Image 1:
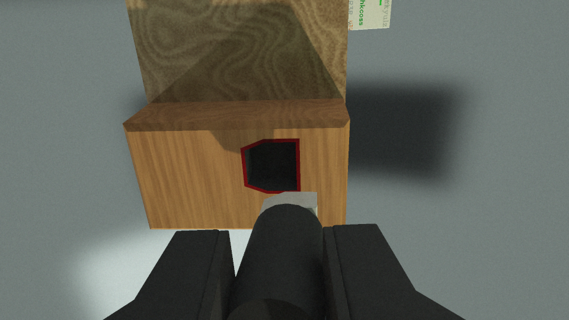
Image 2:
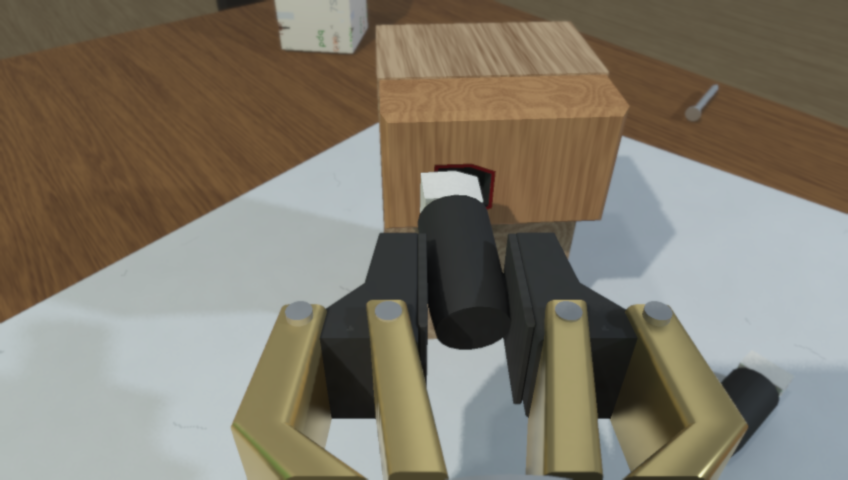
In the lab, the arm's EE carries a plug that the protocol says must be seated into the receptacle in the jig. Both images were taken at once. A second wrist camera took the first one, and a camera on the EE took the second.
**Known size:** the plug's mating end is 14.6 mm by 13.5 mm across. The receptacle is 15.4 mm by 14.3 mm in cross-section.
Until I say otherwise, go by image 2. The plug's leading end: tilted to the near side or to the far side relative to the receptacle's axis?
near side
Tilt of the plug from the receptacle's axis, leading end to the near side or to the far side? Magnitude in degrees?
7.9° to the near side
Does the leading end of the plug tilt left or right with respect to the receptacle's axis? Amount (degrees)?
0.3° left
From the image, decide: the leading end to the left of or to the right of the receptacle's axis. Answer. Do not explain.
left
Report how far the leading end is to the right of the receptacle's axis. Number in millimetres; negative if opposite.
-4
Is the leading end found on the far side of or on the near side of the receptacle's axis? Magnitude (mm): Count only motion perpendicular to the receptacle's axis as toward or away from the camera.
9 mm to the near side
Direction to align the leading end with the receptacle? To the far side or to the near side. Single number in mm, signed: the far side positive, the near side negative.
9
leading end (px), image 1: [291, 217]
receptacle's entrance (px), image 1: [271, 167]
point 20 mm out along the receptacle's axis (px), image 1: [263, 207]
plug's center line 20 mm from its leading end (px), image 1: [283, 262]
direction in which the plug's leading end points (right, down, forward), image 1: [0.09, -0.32, 0.94]
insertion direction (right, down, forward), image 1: [0.06, -0.44, 0.89]
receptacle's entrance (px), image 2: [463, 191]
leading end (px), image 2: [447, 193]
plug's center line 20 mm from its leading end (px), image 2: [459, 254]
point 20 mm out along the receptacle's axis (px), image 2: [473, 237]
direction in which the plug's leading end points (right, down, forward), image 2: [-0.09, -0.72, 0.68]
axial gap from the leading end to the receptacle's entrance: 12 mm
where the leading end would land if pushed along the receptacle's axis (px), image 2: [443, 166]
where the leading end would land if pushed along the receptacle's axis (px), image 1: [292, 191]
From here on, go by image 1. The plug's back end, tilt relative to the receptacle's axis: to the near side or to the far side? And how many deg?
7.3° to the near side
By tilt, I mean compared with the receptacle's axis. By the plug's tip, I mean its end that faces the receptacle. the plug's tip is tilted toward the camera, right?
no
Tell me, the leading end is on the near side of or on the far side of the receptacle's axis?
far side
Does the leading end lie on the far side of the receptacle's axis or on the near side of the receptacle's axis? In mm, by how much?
7 mm to the far side
